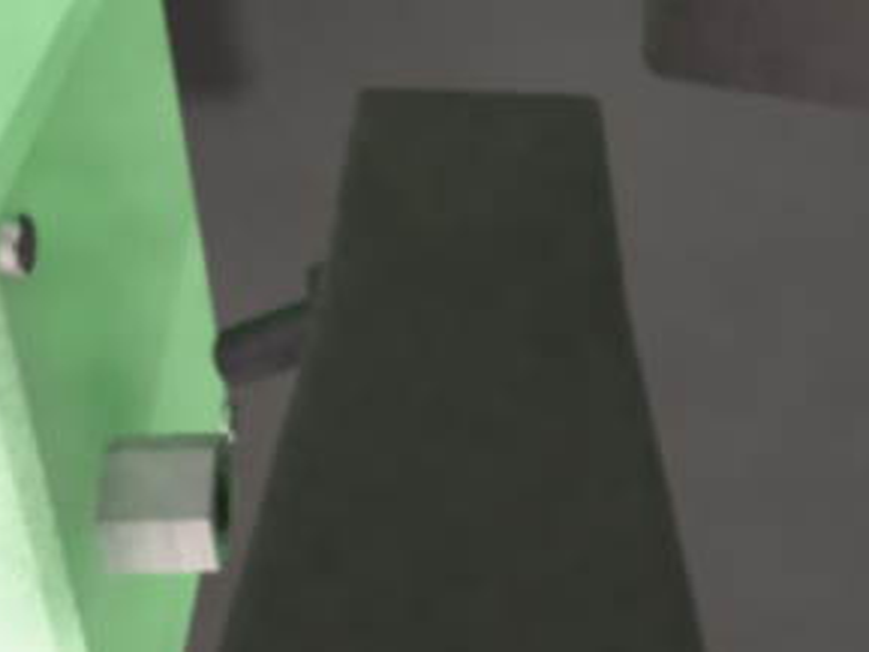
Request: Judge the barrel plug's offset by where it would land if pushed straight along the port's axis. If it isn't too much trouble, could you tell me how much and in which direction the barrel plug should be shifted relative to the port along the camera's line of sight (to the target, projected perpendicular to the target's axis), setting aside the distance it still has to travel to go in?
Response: 16 mm away from the camera
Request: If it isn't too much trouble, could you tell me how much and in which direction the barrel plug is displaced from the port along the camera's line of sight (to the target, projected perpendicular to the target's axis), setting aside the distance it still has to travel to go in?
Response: 16 mm toward the camera
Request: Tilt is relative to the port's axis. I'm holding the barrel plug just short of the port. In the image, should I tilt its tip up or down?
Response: Up
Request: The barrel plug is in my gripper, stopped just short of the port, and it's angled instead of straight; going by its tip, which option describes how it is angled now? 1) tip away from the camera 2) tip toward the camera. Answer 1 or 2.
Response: 1
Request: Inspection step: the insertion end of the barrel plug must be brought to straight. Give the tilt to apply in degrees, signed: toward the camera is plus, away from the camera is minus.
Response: 10°
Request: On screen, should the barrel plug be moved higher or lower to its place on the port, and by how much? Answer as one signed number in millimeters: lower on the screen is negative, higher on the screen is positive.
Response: -13 mm
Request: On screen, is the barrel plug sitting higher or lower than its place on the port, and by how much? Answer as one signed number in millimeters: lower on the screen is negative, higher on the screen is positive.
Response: +13 mm
